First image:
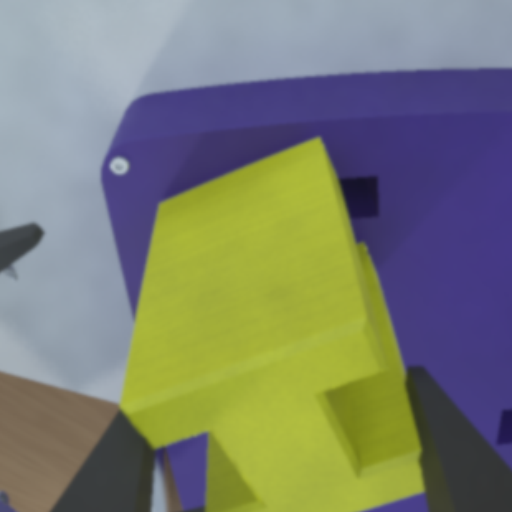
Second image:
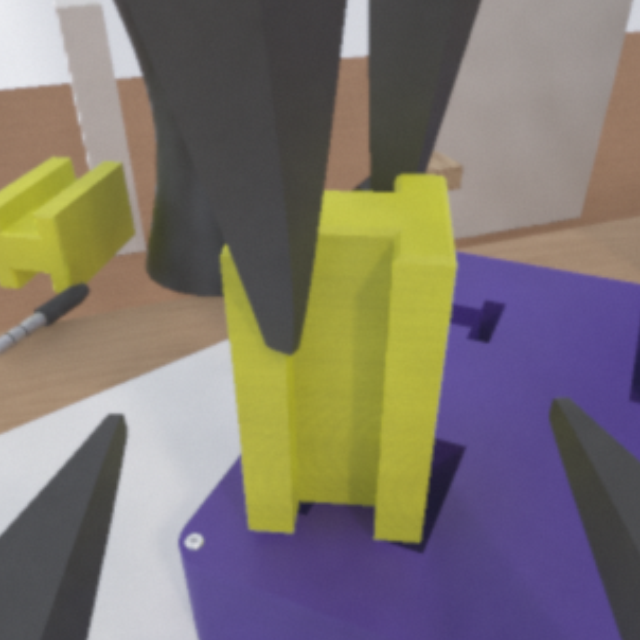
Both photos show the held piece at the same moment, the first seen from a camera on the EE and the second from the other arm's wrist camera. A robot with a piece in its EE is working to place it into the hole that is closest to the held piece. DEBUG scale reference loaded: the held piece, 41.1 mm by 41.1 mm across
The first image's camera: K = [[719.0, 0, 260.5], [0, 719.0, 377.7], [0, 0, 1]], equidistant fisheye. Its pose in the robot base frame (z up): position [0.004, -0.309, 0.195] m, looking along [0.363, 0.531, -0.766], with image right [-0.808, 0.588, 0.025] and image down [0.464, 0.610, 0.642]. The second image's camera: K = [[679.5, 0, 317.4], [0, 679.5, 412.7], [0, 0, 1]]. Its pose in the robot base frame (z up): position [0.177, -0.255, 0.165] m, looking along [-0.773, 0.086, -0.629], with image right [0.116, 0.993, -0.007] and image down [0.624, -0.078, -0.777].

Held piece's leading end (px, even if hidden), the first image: (272, 237)
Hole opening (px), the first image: (297, 256)
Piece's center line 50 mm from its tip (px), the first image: (282, 363)
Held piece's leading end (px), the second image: (339, 479)
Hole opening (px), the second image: (371, 473)
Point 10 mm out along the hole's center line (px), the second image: (372, 445)
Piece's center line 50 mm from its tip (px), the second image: (343, 315)
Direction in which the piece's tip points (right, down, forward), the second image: [0.01, 0.78, 0.63]
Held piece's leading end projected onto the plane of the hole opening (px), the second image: (339, 480)
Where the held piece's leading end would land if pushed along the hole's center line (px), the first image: (272, 236)
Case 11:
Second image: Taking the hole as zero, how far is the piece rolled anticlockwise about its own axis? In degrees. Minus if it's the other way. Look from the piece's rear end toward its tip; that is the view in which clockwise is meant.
18.2
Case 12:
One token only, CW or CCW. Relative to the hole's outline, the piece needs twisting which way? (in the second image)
CW
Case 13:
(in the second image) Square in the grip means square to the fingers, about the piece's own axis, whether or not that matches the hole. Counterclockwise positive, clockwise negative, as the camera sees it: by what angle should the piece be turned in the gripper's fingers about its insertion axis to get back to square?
-22.3°
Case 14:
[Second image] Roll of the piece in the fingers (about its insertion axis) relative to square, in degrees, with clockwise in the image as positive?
-22.3°
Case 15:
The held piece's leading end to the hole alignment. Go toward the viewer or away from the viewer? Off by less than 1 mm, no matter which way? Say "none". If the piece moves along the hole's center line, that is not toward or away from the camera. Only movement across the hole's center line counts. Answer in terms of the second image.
Away
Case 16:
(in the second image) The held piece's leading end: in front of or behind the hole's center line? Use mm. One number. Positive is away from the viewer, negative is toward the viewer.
-3
